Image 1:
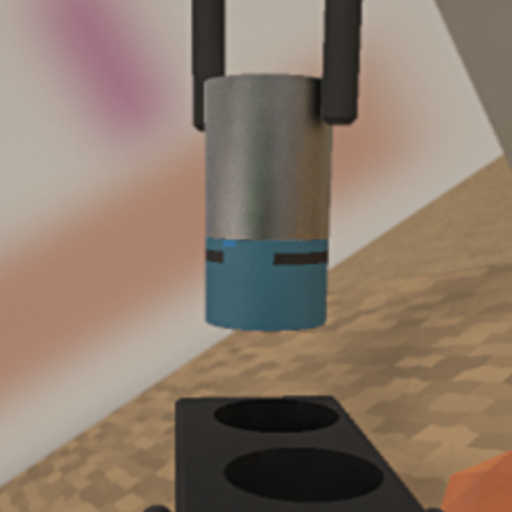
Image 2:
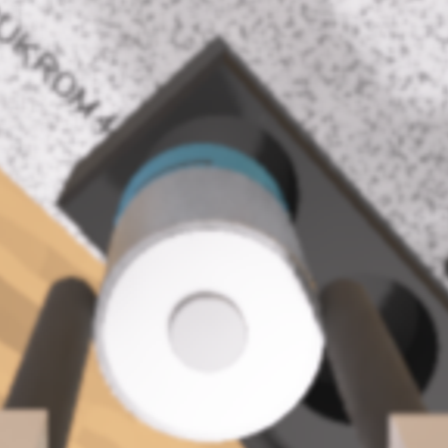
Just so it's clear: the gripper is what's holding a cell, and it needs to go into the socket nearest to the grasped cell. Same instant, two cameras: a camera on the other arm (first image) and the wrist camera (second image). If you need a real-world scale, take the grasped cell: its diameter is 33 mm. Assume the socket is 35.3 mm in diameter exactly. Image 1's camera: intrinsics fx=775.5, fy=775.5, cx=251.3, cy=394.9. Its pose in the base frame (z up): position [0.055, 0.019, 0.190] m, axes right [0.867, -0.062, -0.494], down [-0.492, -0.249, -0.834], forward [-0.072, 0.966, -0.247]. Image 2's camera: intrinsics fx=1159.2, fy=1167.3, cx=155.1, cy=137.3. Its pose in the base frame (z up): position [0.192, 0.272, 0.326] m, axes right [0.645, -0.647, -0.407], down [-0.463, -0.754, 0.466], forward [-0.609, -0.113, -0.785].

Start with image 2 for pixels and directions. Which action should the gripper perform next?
Shift the cell 3.9 mm to the right. Then push it straight in.
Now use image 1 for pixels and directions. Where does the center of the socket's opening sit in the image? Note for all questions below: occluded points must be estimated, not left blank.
(276, 414)
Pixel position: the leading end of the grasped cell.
(265, 322)
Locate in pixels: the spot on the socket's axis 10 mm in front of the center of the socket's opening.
(277, 379)
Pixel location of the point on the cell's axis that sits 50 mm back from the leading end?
(268, 128)
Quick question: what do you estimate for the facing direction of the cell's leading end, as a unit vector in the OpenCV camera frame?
[-0.01, 0.97, 0.25]
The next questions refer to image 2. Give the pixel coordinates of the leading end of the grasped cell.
(202, 227)
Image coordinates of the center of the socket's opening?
(218, 196)
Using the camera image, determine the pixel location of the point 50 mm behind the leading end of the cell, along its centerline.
(206, 308)
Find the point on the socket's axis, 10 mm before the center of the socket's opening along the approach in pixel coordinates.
(219, 206)
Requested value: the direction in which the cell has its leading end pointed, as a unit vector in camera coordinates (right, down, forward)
[0.03, -0.17, 0.99]
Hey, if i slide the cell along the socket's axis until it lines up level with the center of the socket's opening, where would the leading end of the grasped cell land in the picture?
(200, 198)
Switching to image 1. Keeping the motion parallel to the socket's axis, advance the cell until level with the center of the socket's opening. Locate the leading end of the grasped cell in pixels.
(263, 412)
